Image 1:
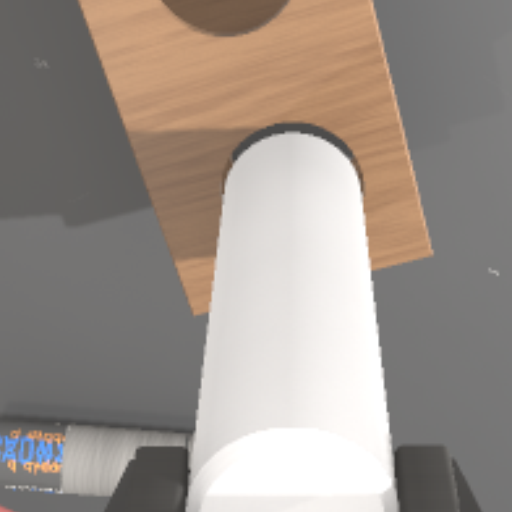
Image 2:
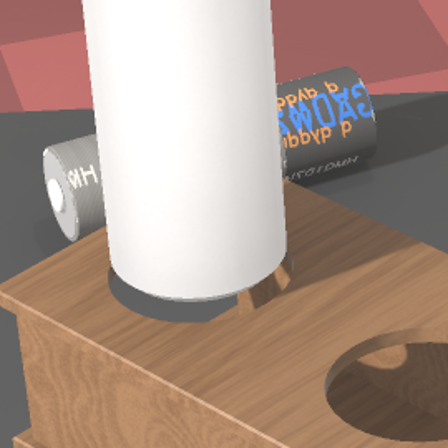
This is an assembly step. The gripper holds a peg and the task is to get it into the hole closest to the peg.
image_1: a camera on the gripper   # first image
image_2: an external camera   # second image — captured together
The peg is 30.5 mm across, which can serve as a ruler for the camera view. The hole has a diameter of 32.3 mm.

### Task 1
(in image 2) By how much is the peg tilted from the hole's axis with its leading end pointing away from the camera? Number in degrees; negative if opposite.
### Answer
0
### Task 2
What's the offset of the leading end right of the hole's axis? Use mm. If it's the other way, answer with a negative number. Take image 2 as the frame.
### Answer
0.0
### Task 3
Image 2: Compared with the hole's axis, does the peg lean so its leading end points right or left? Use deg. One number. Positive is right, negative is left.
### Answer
0
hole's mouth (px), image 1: [292, 191]
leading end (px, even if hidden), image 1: [292, 195]
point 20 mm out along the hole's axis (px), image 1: [292, 228]
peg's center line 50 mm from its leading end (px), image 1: [292, 301]
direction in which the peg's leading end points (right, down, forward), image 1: [0.01, -0.53, 0.85]
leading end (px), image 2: [199, 259]
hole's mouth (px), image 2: [200, 271]
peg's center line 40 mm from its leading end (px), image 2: [181, 54]
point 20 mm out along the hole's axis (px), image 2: [191, 171]
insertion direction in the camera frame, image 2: [0.08, 0.81, 0.59]
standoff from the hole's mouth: 2.3 mm
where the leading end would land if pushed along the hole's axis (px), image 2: [200, 271]
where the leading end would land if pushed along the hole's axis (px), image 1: [292, 191]
